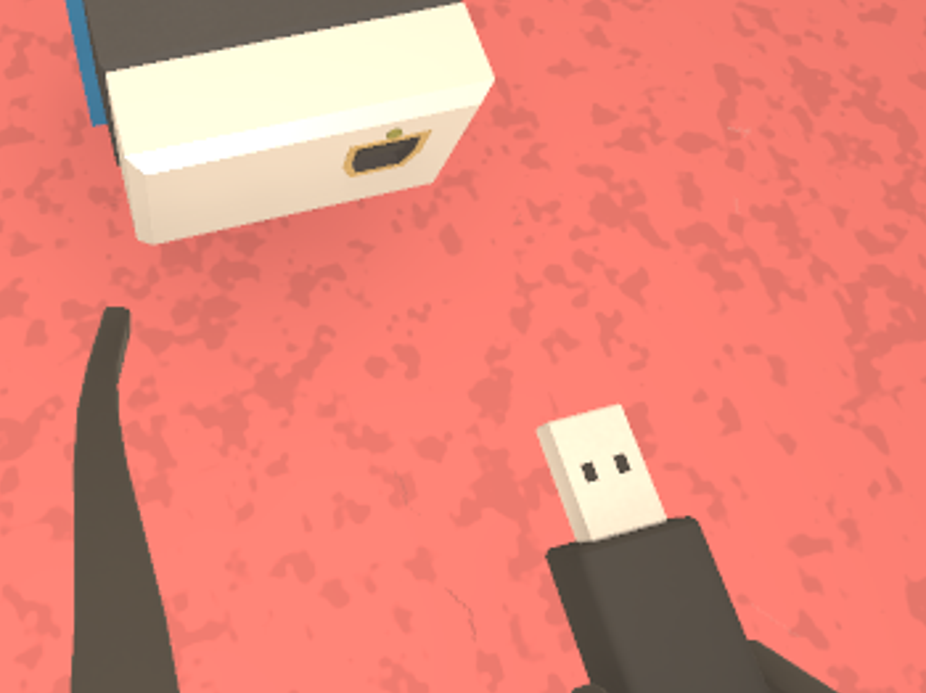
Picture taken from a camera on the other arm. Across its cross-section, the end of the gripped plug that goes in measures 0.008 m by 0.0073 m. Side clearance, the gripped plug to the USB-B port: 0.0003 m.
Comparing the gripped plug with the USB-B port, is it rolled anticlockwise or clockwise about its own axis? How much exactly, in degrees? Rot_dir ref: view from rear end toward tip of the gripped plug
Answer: anticlockwise, 2°
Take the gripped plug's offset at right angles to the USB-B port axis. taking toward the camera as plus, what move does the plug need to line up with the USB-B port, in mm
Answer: -5.9 mm
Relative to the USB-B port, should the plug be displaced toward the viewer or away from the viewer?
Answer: Away from the viewer
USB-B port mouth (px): x=383, y=155
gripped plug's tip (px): x=572, y=417
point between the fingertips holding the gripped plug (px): x=658, y=677
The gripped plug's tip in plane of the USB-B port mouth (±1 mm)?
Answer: no
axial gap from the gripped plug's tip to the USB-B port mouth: 37.9 mm
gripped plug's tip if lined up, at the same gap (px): x=483, y=446
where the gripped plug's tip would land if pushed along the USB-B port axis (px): x=454, y=111
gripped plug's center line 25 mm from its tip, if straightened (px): x=669, y=670
